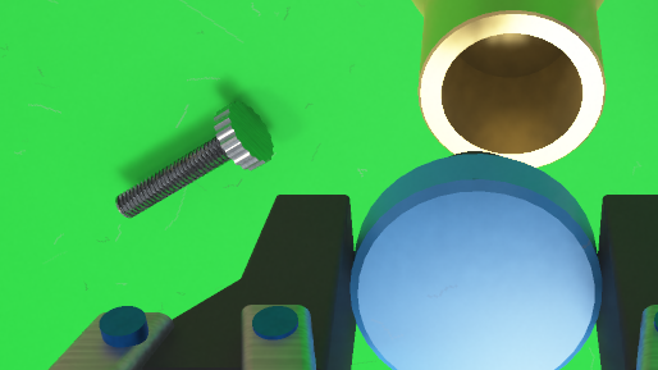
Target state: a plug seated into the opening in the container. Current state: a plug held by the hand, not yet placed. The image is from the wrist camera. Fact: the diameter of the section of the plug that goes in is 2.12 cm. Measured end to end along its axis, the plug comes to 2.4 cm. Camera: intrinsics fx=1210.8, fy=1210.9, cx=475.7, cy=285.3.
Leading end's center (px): [475, 207]
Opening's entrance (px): [511, 96]
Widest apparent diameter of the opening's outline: 142 px
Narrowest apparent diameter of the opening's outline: 120 px
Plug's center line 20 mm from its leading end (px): [476, 282]
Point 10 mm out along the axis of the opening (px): [512, 133]
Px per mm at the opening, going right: 6.6

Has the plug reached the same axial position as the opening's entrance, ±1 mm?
No
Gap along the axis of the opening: 27.9 mm
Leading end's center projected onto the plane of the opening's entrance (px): [477, 94]
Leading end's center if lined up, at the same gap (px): [514, 209]

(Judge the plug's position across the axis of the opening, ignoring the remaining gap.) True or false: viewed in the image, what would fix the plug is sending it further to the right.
True

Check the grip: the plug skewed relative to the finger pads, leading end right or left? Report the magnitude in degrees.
0 degrees

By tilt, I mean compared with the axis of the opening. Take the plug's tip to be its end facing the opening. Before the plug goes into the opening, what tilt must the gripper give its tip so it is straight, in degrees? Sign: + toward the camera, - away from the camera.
+11°

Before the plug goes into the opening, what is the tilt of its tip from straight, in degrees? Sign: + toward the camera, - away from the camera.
-11°

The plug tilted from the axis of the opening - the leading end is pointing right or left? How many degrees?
Left, 1 degree

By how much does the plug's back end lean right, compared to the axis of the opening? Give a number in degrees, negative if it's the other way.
1

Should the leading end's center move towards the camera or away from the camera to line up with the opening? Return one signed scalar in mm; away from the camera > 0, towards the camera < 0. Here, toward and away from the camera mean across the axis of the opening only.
0.4
